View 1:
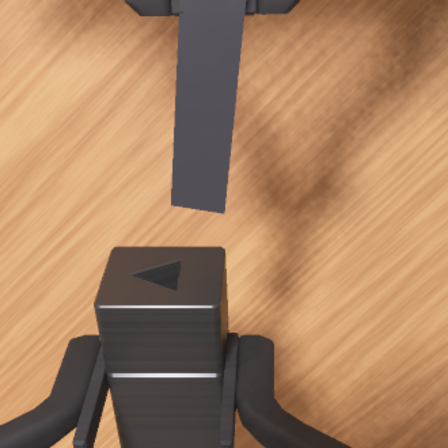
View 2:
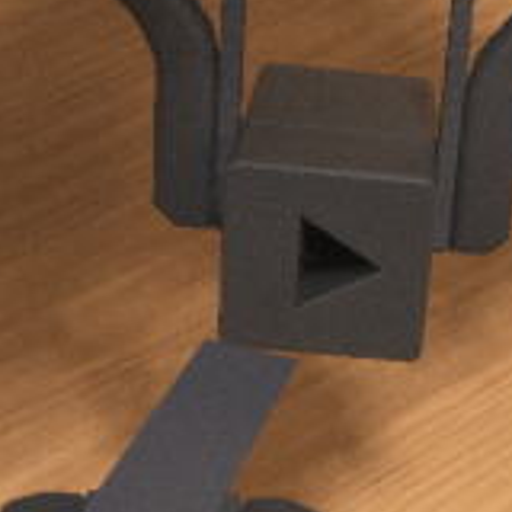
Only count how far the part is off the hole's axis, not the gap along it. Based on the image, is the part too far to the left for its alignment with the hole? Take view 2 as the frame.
Yes
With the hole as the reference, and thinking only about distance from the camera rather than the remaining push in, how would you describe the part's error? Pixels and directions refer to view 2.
Further from the camera than the target
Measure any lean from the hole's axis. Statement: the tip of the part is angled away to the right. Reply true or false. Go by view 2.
true
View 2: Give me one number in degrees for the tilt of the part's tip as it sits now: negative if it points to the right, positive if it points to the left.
-8°
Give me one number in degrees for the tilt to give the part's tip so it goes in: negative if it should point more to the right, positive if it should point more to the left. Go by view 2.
+8°
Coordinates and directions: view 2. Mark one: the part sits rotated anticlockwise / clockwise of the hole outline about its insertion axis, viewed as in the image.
anticlockwise
